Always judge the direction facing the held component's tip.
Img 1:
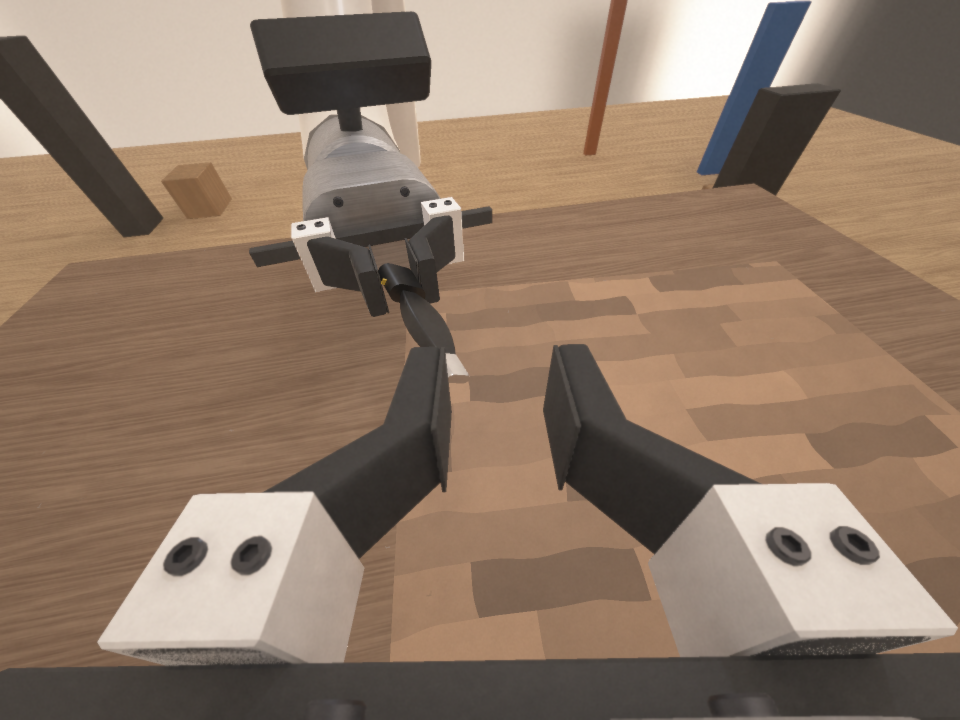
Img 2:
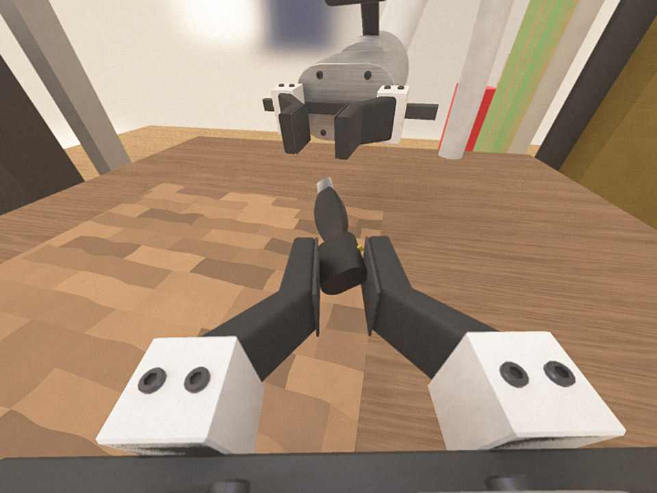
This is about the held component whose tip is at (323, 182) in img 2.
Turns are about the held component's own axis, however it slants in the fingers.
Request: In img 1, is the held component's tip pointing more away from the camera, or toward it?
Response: Toward
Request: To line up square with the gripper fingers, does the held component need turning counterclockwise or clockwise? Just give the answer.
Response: Counterclockwise
